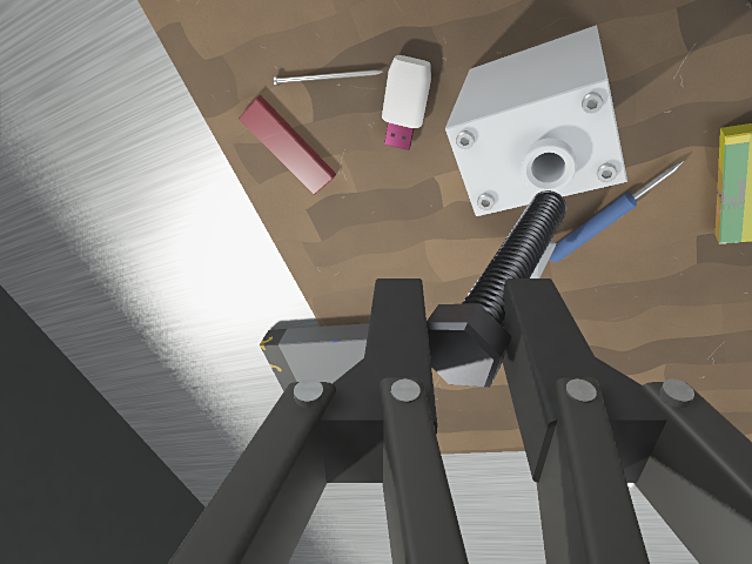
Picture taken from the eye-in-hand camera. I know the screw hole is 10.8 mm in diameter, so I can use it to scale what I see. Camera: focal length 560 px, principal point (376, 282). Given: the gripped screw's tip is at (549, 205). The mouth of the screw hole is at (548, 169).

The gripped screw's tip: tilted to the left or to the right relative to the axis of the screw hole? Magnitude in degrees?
right, 14°
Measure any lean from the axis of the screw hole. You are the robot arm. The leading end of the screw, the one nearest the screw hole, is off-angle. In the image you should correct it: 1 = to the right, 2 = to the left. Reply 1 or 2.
2
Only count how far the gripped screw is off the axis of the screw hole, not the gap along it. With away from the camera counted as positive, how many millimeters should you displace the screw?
5 mm
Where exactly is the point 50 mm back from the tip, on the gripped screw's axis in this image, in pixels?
(485, 309)
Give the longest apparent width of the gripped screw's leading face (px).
36 px
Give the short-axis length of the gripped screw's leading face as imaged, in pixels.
31 px
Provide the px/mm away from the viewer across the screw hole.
2.8
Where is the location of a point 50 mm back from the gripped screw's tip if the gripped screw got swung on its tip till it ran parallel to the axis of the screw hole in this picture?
(545, 323)
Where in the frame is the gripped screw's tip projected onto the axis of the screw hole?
(546, 220)
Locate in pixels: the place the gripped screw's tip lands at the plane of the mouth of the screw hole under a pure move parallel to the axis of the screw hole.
(550, 156)
